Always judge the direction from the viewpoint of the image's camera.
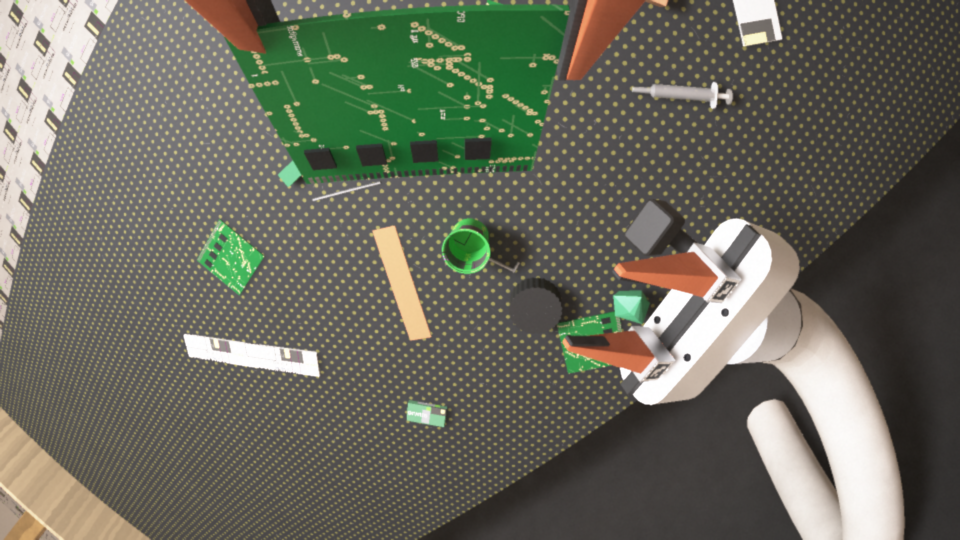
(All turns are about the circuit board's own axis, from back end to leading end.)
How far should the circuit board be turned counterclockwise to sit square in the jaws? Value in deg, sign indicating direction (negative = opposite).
-5.0
